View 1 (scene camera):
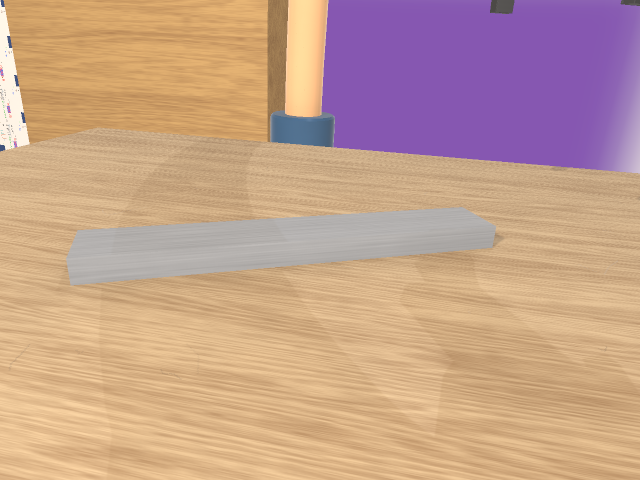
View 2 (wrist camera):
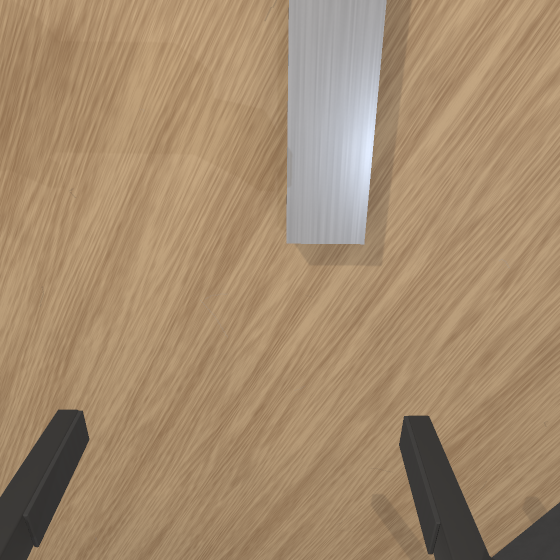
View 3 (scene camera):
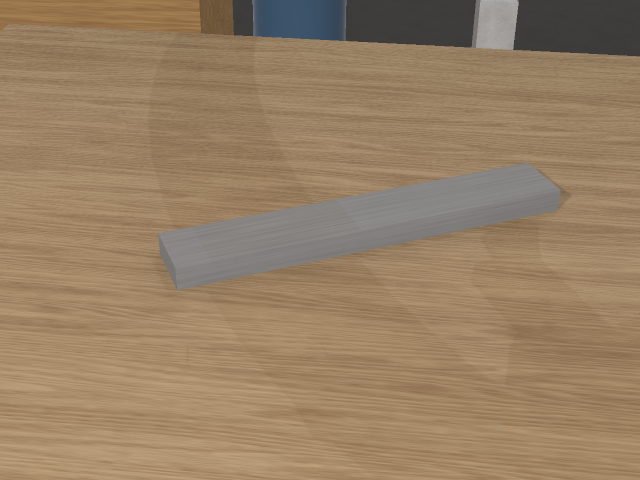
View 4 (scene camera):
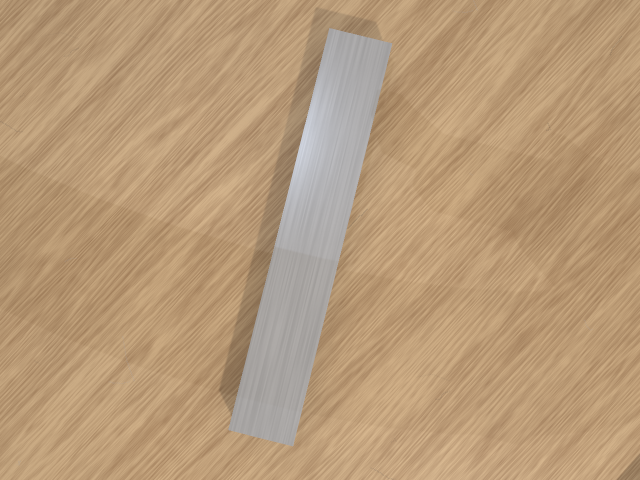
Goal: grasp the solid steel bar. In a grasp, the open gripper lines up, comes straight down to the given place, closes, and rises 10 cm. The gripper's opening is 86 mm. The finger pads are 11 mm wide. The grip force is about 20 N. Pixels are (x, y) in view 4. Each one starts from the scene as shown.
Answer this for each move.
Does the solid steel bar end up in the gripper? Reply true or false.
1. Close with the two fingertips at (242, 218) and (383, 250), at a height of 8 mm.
true
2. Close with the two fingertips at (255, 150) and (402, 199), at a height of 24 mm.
false
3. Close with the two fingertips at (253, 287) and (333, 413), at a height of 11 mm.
false
